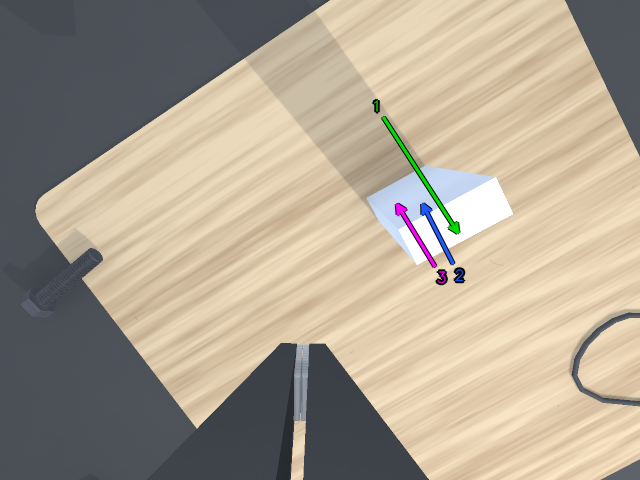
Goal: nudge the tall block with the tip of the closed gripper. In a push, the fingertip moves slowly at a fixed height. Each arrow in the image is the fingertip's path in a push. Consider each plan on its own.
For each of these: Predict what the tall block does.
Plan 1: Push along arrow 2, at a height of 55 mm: It starts to tip over.
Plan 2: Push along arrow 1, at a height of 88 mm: It starts to tip over.
